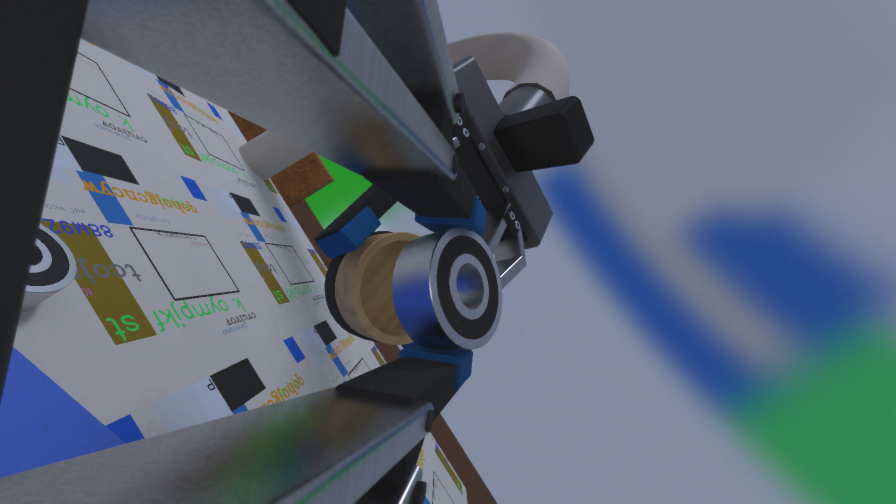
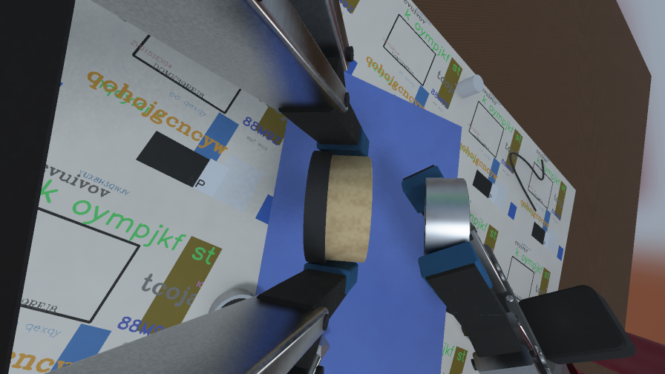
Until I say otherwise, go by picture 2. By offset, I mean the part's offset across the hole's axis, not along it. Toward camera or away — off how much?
3 mm away from the camera.
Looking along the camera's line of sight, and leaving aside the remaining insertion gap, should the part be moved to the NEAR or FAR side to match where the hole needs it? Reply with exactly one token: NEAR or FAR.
NEAR
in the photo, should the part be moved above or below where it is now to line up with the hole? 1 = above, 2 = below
1
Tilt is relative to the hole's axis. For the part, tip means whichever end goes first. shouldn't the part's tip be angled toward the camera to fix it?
yes
